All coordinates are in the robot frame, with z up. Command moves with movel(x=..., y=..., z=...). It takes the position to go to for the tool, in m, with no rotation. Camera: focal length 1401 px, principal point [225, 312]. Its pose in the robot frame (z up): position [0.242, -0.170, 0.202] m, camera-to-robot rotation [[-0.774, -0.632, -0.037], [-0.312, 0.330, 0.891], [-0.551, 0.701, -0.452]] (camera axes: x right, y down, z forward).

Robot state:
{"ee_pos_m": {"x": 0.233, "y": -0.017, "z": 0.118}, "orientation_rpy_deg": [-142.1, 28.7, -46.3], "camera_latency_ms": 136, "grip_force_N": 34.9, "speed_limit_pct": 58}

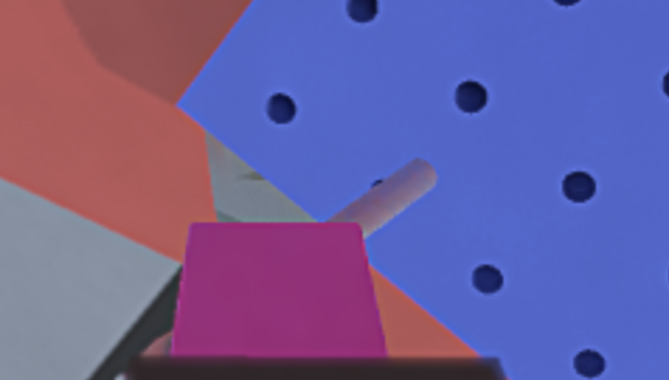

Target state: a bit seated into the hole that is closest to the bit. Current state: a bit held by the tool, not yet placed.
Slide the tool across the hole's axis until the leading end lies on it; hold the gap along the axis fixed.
movel(x=0.233, y=-0.019, z=0.117)
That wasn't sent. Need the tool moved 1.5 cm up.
movel(x=0.233, y=-0.017, z=0.133)
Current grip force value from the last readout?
34.9 N
